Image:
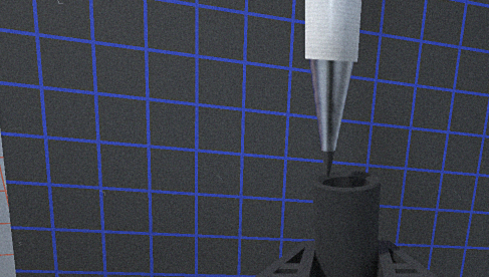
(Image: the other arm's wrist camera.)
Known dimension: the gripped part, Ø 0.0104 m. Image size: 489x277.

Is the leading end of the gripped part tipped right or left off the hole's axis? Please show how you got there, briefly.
Leading end at (327, 175)
30 mm back along its center line: (332, 26)
If it were straight, that would be at (323, 26)
The difference has a component of 8.9 px right
At about 5.17 px/mm, that's 8.9 / 5.17 = 1.7 mm
Its rear end leans asin(1.7 / 30) = 3° that way, so its leading end points left
Answer: left
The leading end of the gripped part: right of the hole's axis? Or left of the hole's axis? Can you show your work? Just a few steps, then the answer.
Leading end at (327, 175), hole at (346, 178)
Gap along the axis ≈ 0.7 mm
Pushed straight in, it lands at (327, 178)
Its miss has a component of 19.0 px left
Scale that way ≈ 4.3 px/mm
Offset = 19.0 / 4.3 = 4.4 mm
Answer: left
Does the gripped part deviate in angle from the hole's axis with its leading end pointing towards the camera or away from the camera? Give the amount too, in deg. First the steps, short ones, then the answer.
If it were straight, the gripped part would be seen about 74° from end-on
It's seen about 71° from end-on
Its rear end leans 74 - 71 = 3° towards the camera, so its leading end points away from the camera
Answer: 3° away
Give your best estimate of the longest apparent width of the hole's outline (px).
48
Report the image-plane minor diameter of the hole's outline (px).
14
